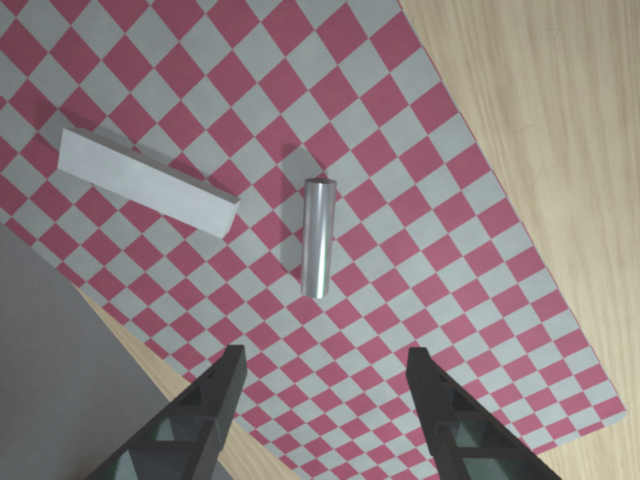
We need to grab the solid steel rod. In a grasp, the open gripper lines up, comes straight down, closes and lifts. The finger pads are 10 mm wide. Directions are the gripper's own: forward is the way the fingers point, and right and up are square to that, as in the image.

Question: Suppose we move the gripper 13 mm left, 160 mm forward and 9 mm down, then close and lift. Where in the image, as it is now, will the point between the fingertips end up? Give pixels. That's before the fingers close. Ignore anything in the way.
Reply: (311, 230)

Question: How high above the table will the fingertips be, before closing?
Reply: 11 mm

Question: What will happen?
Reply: It's held firmly, and lifts cleanly.

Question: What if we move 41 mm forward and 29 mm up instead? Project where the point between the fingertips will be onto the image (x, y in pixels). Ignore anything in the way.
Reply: (326, 236)

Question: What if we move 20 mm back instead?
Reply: (325, 412)

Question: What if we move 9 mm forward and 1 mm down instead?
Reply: (326, 344)

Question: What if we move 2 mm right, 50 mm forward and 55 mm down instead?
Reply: (330, 373)

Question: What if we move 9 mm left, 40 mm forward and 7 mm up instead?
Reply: (307, 282)

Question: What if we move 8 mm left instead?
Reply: (302, 359)

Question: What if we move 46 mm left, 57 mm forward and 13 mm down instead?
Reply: (239, 300)

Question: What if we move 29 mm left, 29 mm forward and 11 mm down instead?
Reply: (260, 331)
